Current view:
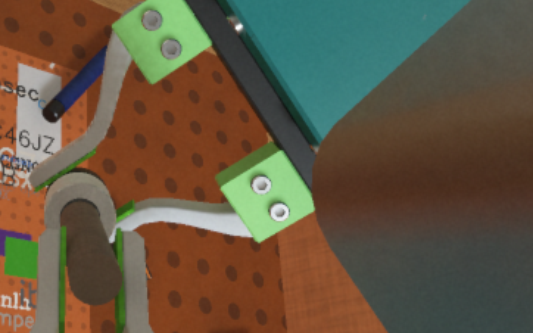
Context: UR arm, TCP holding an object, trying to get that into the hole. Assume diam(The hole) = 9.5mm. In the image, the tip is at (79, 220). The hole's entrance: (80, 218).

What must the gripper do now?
It's lined up and straight, so push it straight in.
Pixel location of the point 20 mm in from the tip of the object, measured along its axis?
(86, 245)
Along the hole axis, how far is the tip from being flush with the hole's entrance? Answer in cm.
Hard to tell from nearly end-on: probably 0.00 to 1.60 cm. A side view would settle it.
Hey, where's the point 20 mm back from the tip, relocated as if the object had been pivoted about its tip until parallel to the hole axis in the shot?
(83, 244)
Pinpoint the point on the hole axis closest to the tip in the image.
(80, 220)
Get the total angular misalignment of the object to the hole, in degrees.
2
